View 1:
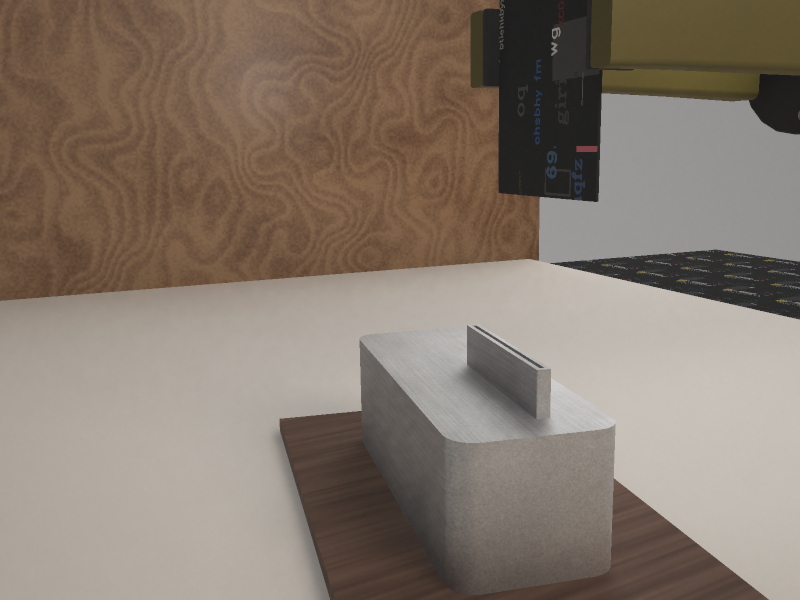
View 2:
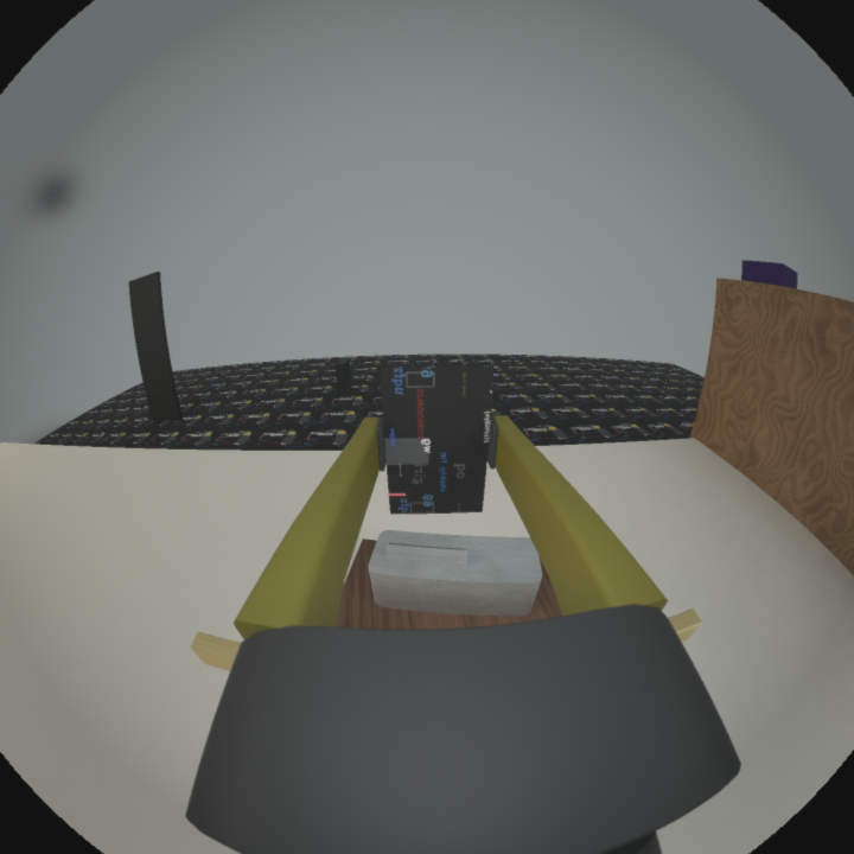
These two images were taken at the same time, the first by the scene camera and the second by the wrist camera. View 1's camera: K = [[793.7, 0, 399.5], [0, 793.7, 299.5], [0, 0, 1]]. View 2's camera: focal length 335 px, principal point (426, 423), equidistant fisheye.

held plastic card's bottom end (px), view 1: (543, 197)
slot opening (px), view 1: (504, 344)
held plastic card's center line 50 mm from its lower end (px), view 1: (546, 24)
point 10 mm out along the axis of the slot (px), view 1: (504, 311)
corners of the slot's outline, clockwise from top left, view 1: (473, 326), (477, 325), (543, 366), (538, 367)
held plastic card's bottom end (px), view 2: (436, 513)
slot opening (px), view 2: (426, 546)
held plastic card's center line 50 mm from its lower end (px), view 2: (437, 435)
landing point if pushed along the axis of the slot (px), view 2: (435, 563)
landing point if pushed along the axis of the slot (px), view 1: (540, 334)
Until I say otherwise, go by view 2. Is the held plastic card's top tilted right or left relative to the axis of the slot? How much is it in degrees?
0 deg
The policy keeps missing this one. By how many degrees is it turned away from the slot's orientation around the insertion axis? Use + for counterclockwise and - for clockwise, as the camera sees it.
8°
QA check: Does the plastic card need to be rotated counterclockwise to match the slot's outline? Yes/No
No
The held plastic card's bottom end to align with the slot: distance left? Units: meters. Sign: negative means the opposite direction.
0.0062
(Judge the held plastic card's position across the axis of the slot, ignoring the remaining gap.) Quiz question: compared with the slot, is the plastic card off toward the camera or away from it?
Toward it
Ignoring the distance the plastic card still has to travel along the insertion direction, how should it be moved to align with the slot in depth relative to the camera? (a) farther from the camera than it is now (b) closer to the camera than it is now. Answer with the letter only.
a
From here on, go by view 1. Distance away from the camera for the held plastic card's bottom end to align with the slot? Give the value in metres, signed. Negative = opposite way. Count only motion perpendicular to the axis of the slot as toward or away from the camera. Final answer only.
-0.0134
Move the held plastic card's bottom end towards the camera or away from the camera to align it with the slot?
towards
